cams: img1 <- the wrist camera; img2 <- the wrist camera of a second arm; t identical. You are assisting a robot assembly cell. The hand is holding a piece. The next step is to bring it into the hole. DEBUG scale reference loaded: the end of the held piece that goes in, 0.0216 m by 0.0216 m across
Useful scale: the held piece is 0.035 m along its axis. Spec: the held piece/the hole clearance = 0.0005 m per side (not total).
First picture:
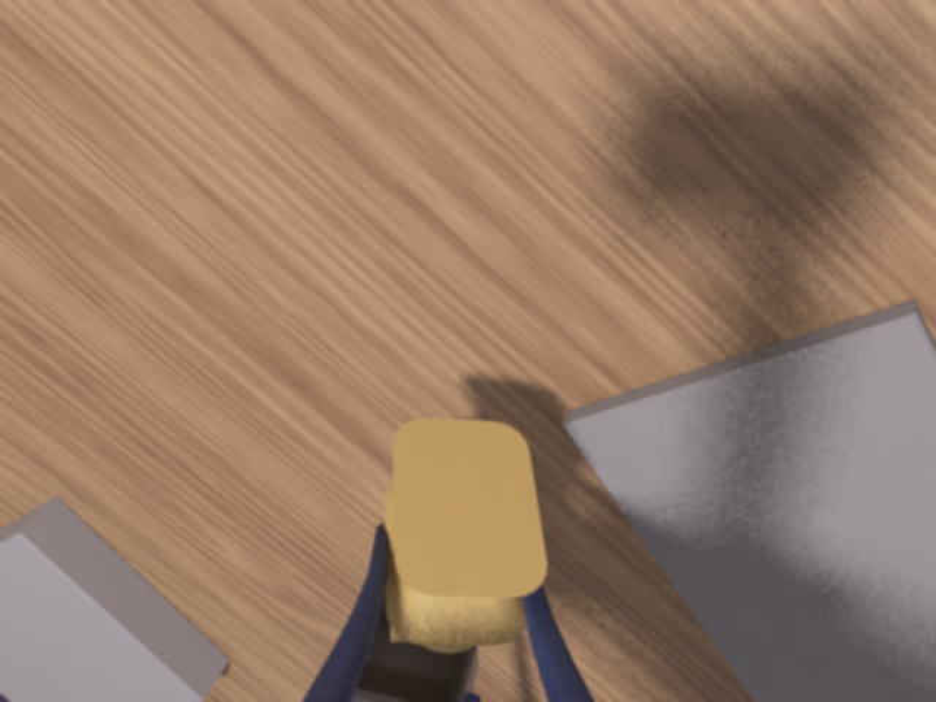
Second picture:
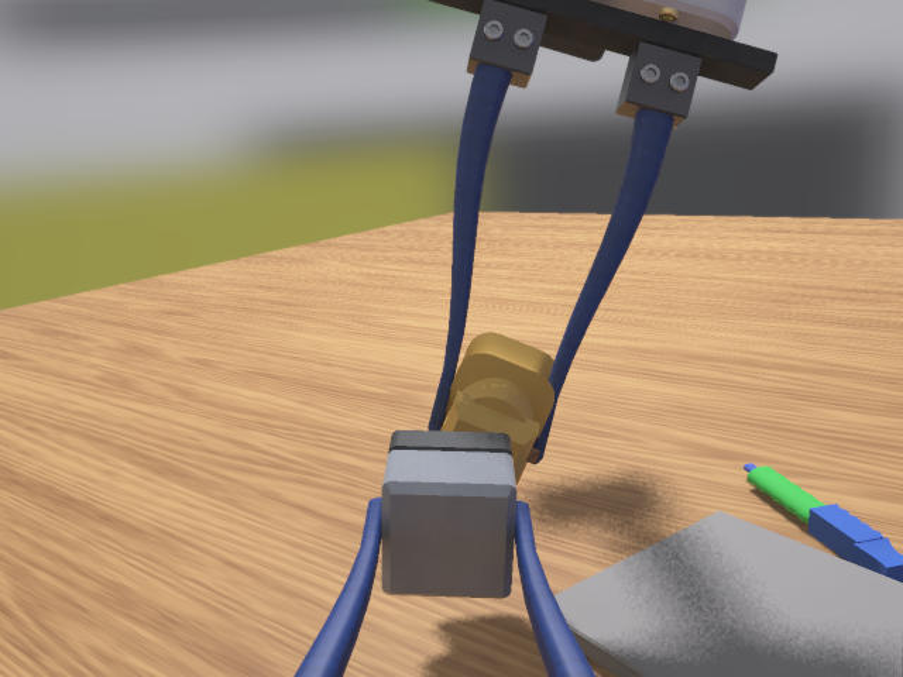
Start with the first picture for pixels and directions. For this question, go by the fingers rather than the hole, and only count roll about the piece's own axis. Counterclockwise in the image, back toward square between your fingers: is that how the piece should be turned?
No
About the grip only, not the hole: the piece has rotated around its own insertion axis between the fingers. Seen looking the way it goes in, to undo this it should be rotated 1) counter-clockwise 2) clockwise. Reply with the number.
2
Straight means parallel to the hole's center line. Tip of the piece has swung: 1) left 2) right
1
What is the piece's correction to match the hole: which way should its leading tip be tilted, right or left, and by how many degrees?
Right, 8 degrees
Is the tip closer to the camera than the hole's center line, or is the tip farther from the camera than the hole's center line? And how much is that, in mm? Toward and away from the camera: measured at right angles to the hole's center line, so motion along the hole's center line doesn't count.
0 mm
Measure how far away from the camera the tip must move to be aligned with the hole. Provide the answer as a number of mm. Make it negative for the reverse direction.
0
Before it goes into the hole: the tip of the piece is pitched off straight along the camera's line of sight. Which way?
Away from the lens
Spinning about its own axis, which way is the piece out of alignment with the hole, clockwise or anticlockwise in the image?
It's out anticlockwise.
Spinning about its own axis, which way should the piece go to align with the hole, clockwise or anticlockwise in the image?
It should go clockwise.
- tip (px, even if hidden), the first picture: (440, 602)
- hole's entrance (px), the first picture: (409, 649)
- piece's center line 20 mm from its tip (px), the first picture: (454, 548)
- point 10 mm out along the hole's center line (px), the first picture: (407, 624)
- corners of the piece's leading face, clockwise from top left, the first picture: (399, 566), (477, 568), (483, 640), (401, 640)
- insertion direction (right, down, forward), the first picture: [0.00, 0.75, 0.66]
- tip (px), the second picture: (478, 460)
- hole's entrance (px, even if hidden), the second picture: (449, 484)
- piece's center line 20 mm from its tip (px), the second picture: (489, 425)
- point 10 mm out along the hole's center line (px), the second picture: (450, 462)
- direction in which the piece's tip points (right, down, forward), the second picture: [-0.17, 0.33, -0.93]
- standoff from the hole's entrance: 17 mm
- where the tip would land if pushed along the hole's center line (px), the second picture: (479, 496)
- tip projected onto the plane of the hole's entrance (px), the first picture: (442, 645)
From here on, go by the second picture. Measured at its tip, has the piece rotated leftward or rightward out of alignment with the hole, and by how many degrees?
Leftward, 9°
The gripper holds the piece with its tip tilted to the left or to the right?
The tip is tilted to the left.
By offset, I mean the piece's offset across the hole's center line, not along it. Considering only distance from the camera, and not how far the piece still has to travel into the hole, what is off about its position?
It is too far from the camera
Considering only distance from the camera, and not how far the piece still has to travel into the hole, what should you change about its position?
Move it closer to the camera
